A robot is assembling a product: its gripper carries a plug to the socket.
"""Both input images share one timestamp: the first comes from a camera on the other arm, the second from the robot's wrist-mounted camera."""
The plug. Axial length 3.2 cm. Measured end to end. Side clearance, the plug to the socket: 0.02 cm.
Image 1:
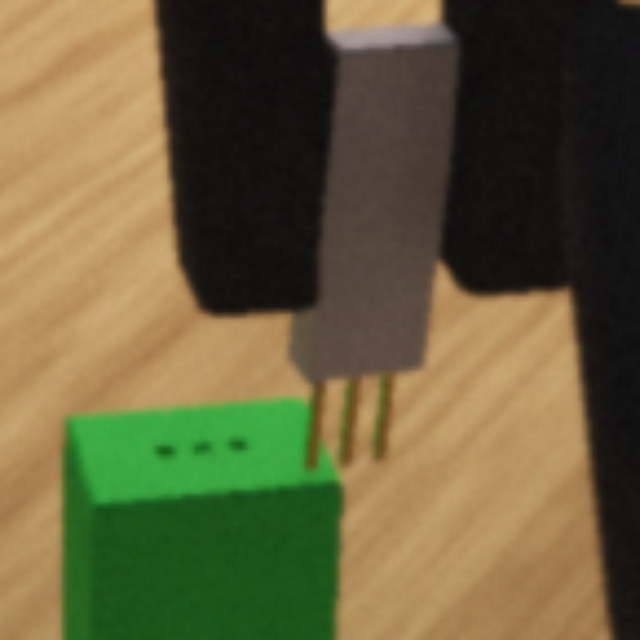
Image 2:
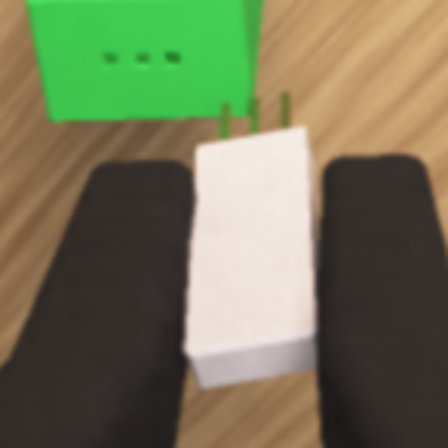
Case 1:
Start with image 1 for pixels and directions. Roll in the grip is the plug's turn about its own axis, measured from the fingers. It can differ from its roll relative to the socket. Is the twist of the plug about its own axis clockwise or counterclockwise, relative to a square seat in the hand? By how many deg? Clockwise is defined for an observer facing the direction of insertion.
Counterclockwise, 9 degrees

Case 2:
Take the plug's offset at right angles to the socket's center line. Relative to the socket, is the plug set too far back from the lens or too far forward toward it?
Too far forward toward the lens, 1.8 mm.

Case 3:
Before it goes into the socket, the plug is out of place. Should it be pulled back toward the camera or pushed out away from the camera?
Pushed out

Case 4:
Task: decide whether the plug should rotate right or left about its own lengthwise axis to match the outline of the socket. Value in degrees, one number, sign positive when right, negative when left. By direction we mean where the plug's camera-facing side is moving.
-9

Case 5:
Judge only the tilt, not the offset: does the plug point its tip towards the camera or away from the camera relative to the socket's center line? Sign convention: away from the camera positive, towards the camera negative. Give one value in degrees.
-1

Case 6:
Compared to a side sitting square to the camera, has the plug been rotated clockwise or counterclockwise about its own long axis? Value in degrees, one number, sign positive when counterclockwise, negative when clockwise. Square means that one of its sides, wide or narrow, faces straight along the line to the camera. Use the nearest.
26

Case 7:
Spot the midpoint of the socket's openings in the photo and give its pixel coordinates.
[201, 448]

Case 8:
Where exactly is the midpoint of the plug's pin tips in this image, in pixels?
[344, 463]

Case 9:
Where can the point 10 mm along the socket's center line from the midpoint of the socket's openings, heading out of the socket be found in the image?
[205, 320]

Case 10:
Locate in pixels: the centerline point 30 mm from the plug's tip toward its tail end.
[389, 61]

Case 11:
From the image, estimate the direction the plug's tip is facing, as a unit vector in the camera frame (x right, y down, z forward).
[-0.10, 0.90, 0.42]

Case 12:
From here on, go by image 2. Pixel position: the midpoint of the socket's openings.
[141, 60]

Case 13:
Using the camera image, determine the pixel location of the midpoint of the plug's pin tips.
[255, 101]

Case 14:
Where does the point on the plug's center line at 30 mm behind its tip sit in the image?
[256, 344]

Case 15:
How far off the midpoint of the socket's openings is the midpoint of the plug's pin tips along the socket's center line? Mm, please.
0.3 mm

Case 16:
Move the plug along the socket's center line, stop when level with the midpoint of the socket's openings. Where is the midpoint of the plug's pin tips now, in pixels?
[256, 99]

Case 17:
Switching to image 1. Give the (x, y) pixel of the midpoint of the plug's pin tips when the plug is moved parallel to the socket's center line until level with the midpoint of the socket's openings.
[344, 467]

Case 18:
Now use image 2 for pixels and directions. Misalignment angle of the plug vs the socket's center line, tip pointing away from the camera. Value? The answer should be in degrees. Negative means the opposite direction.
1
